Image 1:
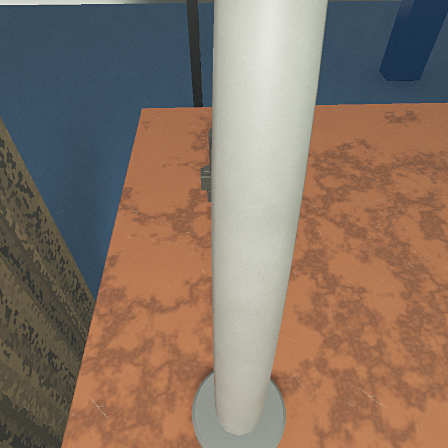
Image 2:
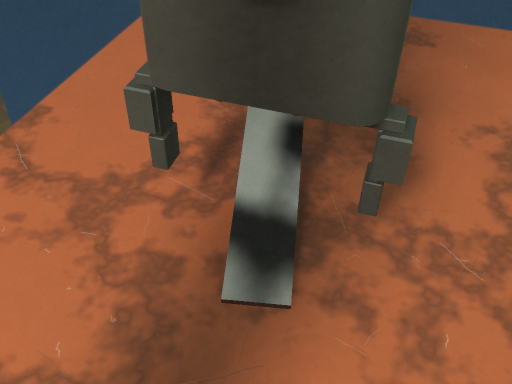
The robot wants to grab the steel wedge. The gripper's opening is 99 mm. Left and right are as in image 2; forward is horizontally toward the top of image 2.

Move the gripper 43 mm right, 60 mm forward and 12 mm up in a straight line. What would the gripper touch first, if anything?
Nothing
